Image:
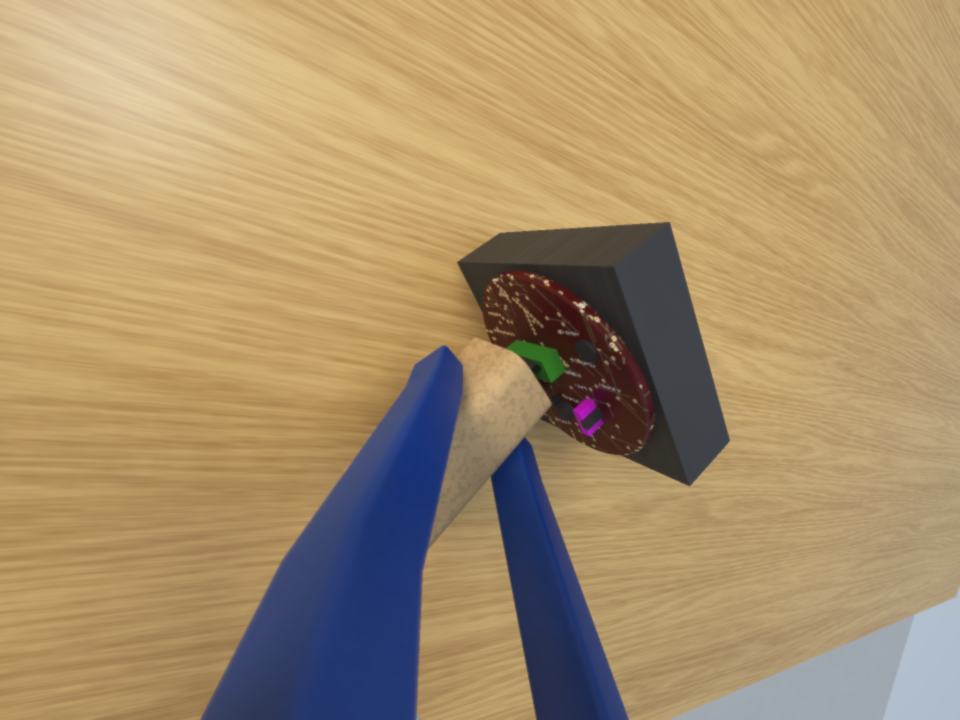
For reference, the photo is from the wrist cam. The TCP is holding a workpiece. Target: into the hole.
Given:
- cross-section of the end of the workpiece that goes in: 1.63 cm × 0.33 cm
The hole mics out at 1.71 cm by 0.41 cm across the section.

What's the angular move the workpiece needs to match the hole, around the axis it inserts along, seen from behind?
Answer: 6 degrees counterclockwise
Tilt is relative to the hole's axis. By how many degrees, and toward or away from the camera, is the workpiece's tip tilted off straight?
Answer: 5 degrees, toward the camera.
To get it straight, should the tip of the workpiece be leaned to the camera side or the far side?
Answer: Lean it 5° to the far side.
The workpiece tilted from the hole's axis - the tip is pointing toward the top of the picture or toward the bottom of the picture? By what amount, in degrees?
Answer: Up, 8°
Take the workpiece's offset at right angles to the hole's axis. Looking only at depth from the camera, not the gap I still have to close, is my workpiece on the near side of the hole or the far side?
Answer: It's on the near side.
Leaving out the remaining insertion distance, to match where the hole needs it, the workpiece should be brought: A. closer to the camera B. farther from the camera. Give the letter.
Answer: B
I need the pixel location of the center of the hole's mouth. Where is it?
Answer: (526, 366)
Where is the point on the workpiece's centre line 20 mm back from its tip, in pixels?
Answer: (482, 403)
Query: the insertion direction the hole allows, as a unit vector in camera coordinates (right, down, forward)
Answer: [0.74, -0.58, 0.34]
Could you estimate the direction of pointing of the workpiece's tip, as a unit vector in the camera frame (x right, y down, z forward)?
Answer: [0.66, -0.70, 0.26]
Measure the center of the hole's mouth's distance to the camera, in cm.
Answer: 16.4 cm
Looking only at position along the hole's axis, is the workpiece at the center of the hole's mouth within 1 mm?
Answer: Yes
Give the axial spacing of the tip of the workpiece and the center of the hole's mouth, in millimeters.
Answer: 0.6 mm
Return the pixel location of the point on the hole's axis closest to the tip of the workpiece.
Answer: (524, 367)
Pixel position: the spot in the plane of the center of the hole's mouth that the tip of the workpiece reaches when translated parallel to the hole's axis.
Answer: (523, 358)
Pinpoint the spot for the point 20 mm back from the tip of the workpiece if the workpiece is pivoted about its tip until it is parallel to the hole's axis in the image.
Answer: (477, 396)
